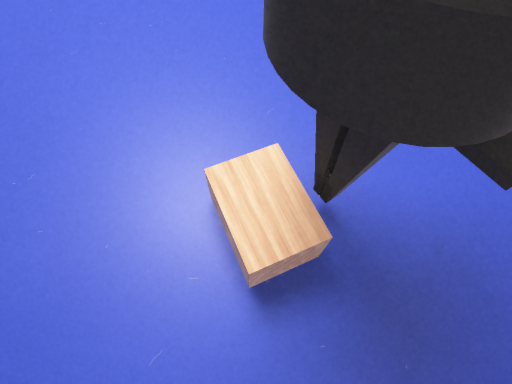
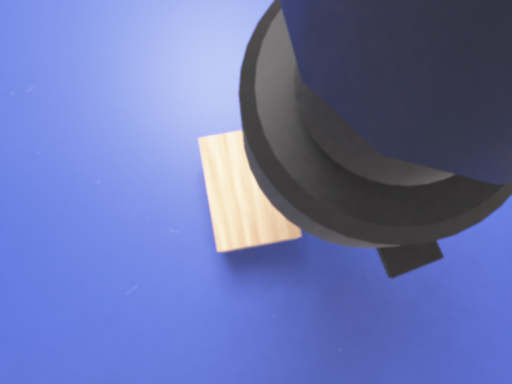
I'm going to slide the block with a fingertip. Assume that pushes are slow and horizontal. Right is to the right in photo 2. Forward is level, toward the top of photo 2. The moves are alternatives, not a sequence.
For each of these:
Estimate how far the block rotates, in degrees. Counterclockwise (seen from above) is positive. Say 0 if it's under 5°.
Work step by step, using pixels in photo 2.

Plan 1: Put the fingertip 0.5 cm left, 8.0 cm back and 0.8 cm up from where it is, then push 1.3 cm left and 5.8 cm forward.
Center of mass: (249, 191)
Path: (315, 321) to (290, 215)
Looking along the push, its line passes 2.0 cm right of the center of mass.
Pushing on the right turns it counterclockwise.
Answer: 18

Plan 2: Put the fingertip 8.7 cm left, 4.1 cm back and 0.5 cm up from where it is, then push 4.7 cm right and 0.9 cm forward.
Center of mass: (249, 191)
Path: (167, 250) to (249, 235)
Looking along the push, its line passes 2.5 cm right of the center of mass.
Pushing on the right turns it counterclockwise.
Answer: 28

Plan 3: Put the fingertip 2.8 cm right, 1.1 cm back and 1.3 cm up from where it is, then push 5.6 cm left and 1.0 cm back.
Center of mass: (249, 191)
Path: (371, 195) to (271, 213)
Looking along the push, its line passes 1.6 cm left of the center of mass.
Pushing on the left turns it clockwise.
Answer: -17

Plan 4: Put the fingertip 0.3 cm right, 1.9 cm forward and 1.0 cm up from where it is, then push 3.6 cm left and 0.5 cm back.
Center of mass: (249, 191)
Path: (324, 145) to (261, 154)
Looking along the push, its line passes 1.9 cm right of the center of mass.
Pushing on the right turns it counterclockwise.
Answer: 20

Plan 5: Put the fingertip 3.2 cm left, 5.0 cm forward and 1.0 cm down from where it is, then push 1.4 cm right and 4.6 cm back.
Center of mass: (249, 191)
Path: (263, 105) to (286, 176)
Looking along the push, its line passes 2.5 cm left of the center of mass.
Pushing on the left turns it clockwise.
Answer: -37

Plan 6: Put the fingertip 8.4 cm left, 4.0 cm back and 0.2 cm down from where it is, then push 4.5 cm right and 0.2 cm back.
Center of mass: (249, 191)
Path: (175, 249) to (252, 252)
Looking along the push, its line passes 3.5 cm right of the center of mass.
Pushing on the right turns it counterclockwise.
Answer: 28
